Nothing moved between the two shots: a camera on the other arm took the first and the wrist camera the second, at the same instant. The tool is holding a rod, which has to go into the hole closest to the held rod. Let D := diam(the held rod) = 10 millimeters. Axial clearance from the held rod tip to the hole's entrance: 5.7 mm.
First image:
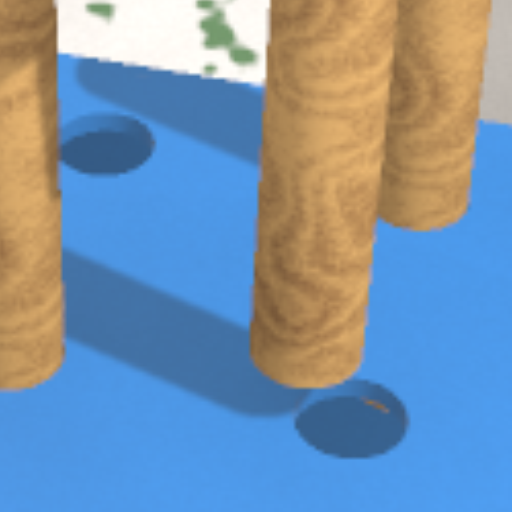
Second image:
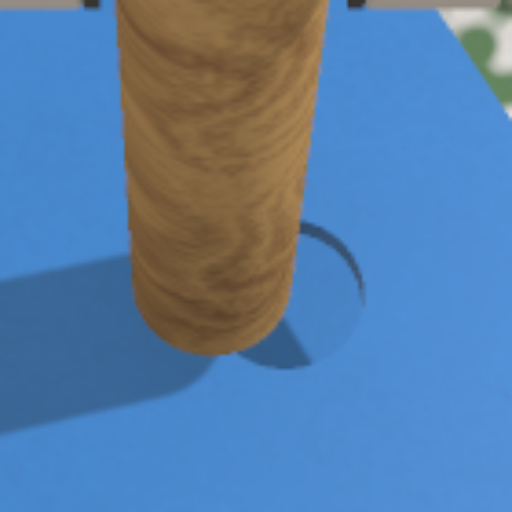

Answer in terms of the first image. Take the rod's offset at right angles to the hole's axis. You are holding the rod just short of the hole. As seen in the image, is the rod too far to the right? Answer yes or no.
No
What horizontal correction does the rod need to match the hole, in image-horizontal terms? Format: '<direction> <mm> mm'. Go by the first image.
right 4 mm
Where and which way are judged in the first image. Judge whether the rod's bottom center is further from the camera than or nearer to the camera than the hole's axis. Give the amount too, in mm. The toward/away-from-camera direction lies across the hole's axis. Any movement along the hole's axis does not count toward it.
further, 2 mm
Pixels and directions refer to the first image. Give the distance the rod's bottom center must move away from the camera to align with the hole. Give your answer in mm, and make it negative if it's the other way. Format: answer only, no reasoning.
-2
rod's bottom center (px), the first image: (305, 349)
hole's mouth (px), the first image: (350, 417)
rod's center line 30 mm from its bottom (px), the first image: (327, 74)
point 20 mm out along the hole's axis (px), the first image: (364, 245)
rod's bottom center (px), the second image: (211, 280)
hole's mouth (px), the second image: (284, 293)
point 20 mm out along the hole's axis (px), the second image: (296, 177)
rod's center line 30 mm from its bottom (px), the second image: (218, 77)
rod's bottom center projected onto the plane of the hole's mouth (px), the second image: (211, 309)
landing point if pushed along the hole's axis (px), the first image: (302, 396)
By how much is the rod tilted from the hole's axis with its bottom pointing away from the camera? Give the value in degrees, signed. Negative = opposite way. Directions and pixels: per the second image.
0
